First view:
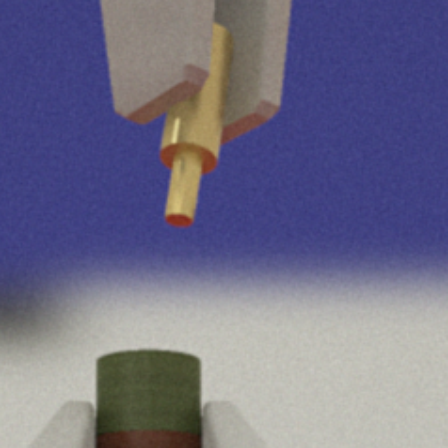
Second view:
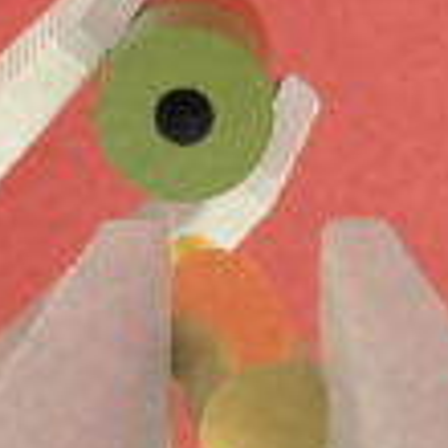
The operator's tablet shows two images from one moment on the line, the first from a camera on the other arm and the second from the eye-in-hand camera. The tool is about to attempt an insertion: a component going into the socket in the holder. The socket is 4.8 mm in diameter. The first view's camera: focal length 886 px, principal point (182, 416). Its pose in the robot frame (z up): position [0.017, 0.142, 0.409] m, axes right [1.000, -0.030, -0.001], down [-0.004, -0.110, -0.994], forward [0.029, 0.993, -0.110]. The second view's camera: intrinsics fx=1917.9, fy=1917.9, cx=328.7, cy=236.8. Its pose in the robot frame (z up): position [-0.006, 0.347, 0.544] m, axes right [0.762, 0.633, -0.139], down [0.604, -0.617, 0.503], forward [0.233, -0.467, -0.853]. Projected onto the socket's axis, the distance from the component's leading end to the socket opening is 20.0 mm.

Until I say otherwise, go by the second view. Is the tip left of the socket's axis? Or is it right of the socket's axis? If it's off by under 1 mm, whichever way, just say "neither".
right
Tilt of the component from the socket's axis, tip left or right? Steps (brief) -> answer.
Tip at (190, 258)
30 mm back along its center line: (266, 421)
If it were straight, that would be at (176, 419)
The difference has a component of 90.0 px right
At about 16.51 px/mm, that's 90.0 / 16.51 = 5.5 mm
Its tail end leans asin(5.5 / 30) = 11° that way, so its tip points left
So: left
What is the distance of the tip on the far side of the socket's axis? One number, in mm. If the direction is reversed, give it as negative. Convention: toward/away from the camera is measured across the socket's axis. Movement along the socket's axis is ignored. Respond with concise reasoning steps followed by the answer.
The second view: tip at (190, 258), socket at (184, 116)
The first view: tip at (178, 220), socket at (148, 362)
Let g be the gap along the axis, d the offset away from the second view's camera, and s the offset to the right in the second view
s ≈ 1.6 mm
In the second view it looks 10.6 mm out along the axis: 0.25 g + 0.97 d - 0.02 s = 10.6
In the first view it looks 20.4 mm out along the axis: 0.97 g + 0.19 d - 0.13 s = 20.4
Solving: g = 20.1 mm, d = 5.8 mm
So: 5.8
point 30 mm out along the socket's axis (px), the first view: (148, 167)
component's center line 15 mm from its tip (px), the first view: (192, 130)
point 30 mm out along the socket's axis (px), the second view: (171, 225)
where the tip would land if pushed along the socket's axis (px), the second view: (196, 182)
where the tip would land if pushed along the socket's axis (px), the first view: (180, 355)
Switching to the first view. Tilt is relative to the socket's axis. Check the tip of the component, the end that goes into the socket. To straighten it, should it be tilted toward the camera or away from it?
Away from it
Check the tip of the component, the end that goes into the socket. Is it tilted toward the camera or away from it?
Toward the camera
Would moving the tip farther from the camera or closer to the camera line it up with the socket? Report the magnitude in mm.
3.8 mm farther
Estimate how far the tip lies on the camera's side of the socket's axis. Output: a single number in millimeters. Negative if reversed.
3.8
